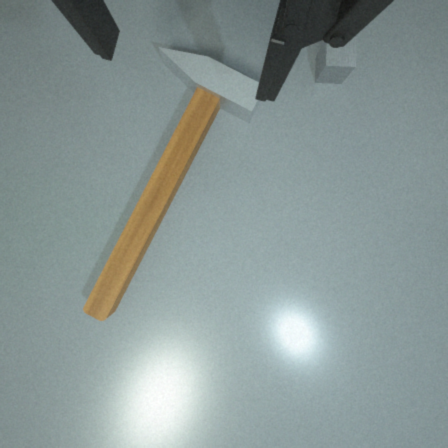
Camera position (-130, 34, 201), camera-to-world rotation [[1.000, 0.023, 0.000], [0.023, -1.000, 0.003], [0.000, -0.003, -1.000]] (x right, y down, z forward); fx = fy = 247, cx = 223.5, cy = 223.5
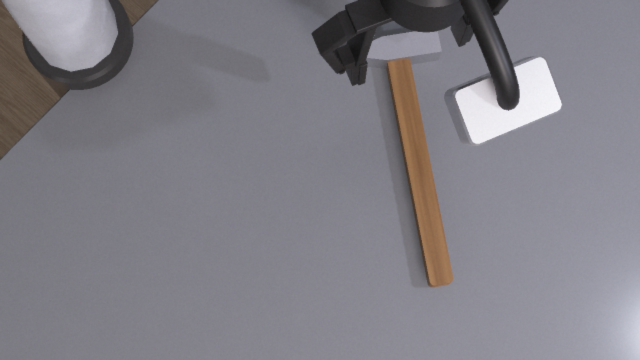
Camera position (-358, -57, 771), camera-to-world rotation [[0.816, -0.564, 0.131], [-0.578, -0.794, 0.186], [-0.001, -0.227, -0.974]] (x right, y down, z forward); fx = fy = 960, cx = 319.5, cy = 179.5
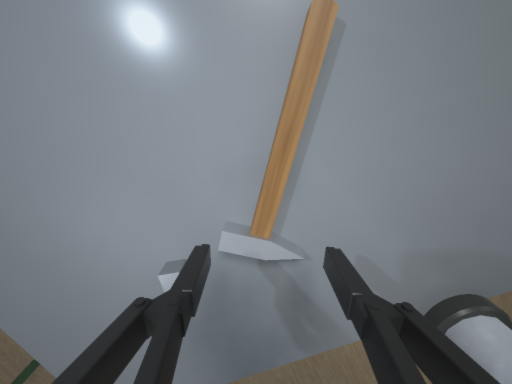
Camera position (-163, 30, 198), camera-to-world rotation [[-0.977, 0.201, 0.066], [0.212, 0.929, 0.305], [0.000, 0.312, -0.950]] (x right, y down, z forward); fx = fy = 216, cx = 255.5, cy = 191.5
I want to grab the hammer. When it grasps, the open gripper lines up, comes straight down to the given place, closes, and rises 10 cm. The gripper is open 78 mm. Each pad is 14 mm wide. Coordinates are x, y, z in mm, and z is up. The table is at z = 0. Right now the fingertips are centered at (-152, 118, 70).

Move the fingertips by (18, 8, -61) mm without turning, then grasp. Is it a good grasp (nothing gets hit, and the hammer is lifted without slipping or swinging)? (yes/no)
yes

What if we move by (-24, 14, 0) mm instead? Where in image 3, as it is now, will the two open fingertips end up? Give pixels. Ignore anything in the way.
(249, 265) and (360, 267)

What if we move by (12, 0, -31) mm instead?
(204, 235) and (298, 237)
